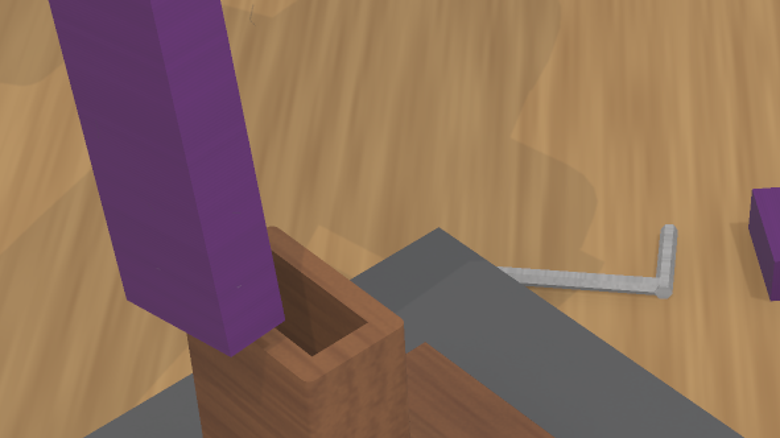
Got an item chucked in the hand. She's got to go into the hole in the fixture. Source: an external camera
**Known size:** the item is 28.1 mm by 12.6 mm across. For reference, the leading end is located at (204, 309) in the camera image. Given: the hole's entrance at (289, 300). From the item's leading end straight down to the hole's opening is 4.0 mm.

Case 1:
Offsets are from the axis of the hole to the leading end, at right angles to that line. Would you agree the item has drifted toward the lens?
Yes
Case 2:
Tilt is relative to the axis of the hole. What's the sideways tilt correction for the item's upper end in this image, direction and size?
Right, 4.0°
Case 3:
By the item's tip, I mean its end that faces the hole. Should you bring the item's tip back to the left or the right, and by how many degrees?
The left, 4.0°
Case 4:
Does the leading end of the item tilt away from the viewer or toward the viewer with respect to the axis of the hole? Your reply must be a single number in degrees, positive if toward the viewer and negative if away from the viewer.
+5.7
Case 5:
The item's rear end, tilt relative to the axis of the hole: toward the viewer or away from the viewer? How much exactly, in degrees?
away, 5.7°
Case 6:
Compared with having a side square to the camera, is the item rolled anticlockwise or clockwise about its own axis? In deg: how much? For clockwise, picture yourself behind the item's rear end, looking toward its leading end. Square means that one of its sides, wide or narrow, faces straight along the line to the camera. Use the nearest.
anticlockwise, 33.5°
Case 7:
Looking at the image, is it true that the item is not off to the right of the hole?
Yes
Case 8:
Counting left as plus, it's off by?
15.0 mm
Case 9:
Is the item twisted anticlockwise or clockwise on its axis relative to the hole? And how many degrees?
anticlockwise, 4.7°
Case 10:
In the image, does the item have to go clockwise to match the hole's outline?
Yes.
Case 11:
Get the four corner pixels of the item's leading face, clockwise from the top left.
(126, 299), (180, 265), (285, 320), (231, 357)
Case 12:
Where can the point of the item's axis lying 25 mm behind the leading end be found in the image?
(177, 191)
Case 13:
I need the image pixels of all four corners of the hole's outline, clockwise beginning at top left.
(212, 279), (268, 247), (368, 322), (311, 356)
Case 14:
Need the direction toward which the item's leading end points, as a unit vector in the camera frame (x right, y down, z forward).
[0.09, 0.78, 0.62]
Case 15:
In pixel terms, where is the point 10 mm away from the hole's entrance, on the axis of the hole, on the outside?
(285, 258)
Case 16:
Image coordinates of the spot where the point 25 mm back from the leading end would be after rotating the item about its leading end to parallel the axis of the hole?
(188, 198)
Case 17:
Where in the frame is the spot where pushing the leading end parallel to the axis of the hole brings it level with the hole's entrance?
(207, 327)
